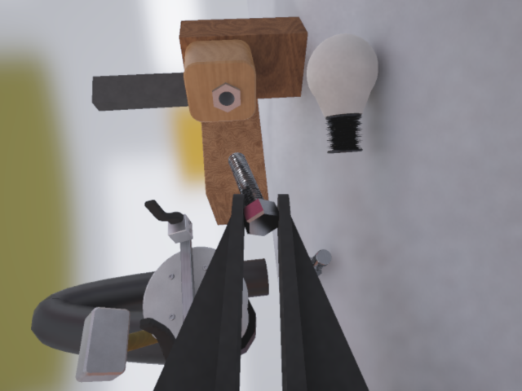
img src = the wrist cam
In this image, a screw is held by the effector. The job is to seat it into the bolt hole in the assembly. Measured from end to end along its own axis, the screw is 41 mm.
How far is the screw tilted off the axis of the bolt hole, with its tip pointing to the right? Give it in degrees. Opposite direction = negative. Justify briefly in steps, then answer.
Tip at (236, 159)
30 mm back along its center line: (255, 204)
If it were straight, that would be at (241, 209)
The difference has a component of 13.9 px to the right
At about 2.59 px/mm, that's 13.9 / 2.59 = 5.4 mm
Its rear end leans asin(5.4 / 30) = 10° that way, so its tip points to the left
Final answer: -10
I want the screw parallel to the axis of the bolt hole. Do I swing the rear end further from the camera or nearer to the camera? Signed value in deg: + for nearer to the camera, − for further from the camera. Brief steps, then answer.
Tip at (236, 159)
30 mm back along its center line: (255, 204)
If it were straight, that would be at (241, 209)
The difference has a component of 2.8 px nearer to the camera
At about 1.69 px/mm, that's 2.8 / 1.69 = 1.7 mm
Its rear end leans asin(1.7 / 30) = 3° that way, so its tip points further from the camera
Final answer: -3
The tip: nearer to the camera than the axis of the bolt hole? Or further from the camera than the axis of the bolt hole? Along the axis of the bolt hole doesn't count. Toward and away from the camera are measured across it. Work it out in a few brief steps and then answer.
Tip at (236, 159), bolt hole at (226, 98)
Gap along the axis ≈ 45.0 mm
Pushed straight in, it lands at (230, 105)
Its miss has a component of 6.6 px further from the camera
Scale that way ≈ 1.66 px/mm
Offset = 6.6 / 1.66 = 4.0 mm
Final answer: Further
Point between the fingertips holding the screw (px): (261, 198)
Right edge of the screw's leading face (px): (244, 157)
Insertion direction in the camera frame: [-0.12, -0.73, 0.67]
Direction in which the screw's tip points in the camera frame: [-0.30, -0.66, 0.69]
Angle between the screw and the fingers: 20°
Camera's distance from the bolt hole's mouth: 18.3 cm
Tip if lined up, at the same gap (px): (231, 152)
